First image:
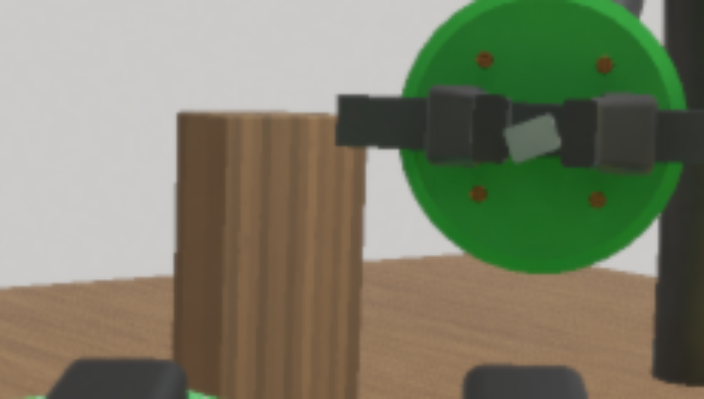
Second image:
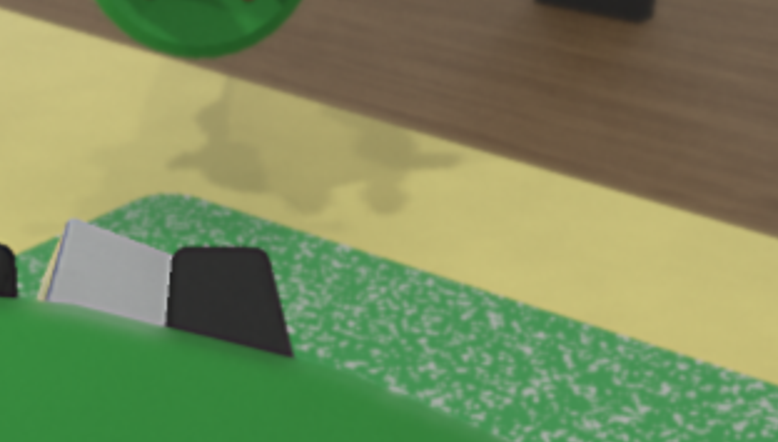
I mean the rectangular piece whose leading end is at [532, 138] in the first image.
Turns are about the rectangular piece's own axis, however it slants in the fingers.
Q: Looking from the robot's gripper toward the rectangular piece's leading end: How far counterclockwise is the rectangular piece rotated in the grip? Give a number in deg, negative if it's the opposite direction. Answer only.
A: -22

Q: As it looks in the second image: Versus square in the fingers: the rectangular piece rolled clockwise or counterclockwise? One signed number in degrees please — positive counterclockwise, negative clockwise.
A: -22
